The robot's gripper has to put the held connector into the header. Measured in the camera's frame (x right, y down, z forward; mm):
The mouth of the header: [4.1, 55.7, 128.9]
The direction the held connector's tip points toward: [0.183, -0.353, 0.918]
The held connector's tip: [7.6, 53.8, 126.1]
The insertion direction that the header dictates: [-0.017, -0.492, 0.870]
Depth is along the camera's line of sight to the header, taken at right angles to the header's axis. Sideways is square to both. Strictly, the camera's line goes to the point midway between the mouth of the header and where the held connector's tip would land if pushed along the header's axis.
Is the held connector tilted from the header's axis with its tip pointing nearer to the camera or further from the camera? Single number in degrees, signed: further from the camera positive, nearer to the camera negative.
+9

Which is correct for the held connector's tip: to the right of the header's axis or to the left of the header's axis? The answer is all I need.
Right

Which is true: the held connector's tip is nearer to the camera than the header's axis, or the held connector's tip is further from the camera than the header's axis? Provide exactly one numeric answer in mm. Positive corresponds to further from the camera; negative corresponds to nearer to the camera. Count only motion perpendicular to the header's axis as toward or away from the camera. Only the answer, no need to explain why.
-2.7

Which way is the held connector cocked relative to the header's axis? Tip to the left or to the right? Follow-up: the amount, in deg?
Right, 11°
